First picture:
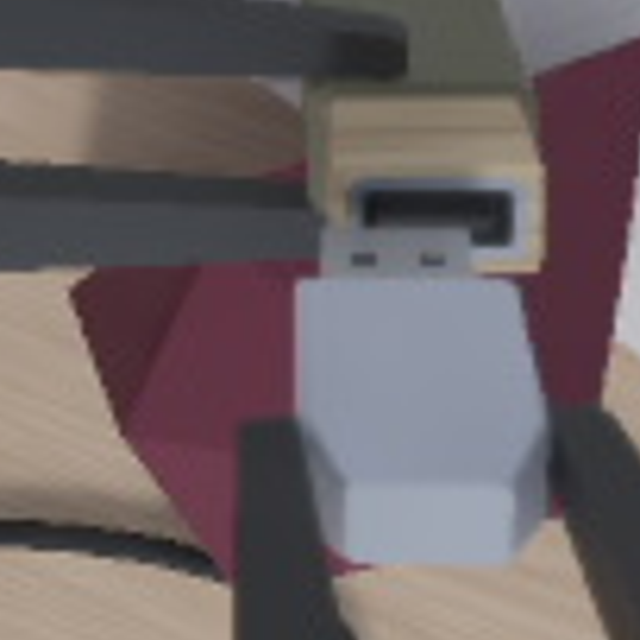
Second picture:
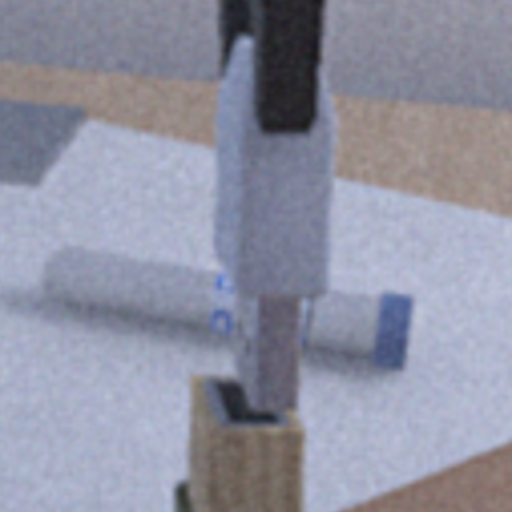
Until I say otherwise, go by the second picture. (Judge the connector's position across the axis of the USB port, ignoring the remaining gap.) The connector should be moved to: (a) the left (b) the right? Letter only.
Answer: a

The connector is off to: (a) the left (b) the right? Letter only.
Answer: b

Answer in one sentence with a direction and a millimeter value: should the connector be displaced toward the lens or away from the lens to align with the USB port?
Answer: It should be displaced 3 mm away from the lens.

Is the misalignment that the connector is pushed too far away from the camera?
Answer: No
